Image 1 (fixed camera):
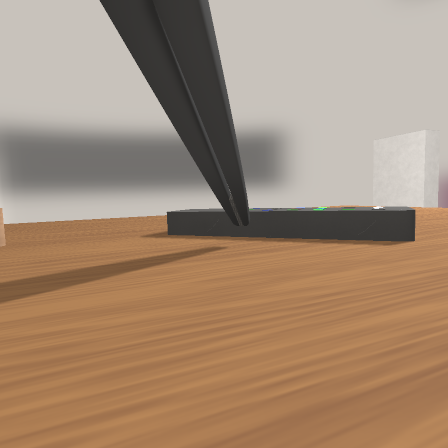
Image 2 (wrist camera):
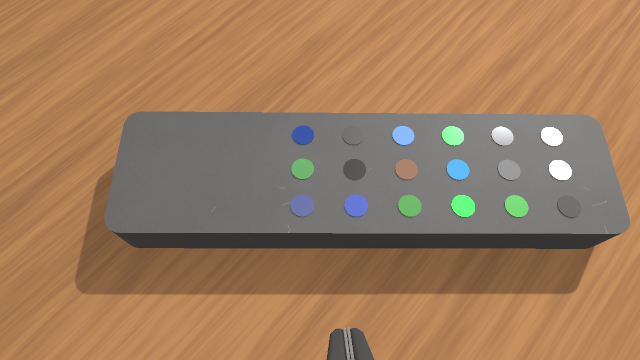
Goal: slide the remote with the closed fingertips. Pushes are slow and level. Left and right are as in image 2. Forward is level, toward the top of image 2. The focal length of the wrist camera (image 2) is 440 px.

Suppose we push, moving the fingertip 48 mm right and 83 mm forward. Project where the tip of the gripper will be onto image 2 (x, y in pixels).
(475, 86)

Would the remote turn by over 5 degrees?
Yes.
